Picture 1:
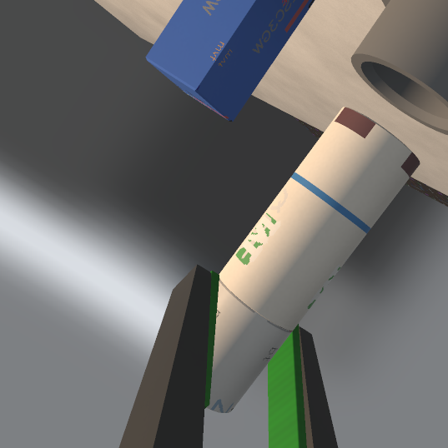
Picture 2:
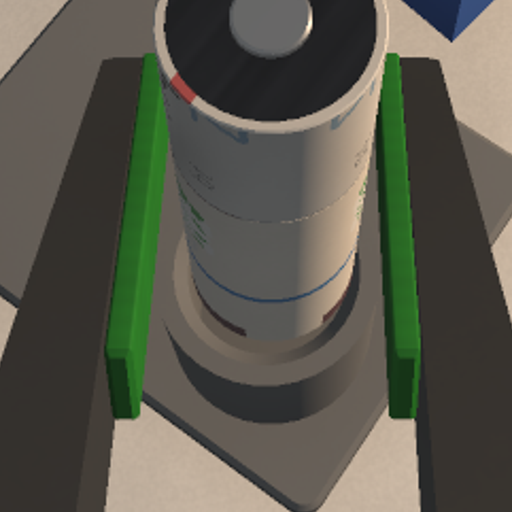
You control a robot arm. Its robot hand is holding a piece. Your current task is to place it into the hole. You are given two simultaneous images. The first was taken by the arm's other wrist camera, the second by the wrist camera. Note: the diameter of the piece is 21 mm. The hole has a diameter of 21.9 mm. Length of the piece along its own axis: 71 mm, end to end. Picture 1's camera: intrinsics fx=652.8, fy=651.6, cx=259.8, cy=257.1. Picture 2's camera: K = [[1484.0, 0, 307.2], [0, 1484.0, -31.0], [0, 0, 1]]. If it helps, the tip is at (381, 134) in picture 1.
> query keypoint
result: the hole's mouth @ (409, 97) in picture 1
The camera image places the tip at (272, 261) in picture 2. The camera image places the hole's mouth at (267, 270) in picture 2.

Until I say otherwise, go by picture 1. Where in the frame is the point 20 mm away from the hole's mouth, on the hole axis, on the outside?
(356, 172)

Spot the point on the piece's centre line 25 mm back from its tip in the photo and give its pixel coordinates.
(312, 226)

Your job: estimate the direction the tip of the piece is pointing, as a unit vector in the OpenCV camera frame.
[0.59, -0.80, -0.11]

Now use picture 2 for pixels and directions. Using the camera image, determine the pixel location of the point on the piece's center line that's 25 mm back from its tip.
(271, 195)

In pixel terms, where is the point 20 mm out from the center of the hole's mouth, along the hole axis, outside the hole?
(263, 228)

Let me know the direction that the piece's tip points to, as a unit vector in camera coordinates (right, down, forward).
[-0.02, 0.48, 0.88]

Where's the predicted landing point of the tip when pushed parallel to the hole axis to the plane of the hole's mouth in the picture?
(273, 281)

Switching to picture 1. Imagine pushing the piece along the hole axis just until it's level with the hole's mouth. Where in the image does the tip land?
(409, 94)

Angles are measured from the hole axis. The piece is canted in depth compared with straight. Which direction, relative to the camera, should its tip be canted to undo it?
Away from the camera

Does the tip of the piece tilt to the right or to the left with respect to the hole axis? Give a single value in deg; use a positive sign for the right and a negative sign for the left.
2

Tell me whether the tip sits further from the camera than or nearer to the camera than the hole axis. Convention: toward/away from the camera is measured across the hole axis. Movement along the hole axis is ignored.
nearer

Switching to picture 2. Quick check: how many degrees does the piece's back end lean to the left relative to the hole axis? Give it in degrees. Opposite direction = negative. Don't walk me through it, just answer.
-1

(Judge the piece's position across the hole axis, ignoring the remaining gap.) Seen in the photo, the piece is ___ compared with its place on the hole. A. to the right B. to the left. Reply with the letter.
A

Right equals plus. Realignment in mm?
-1.0 mm
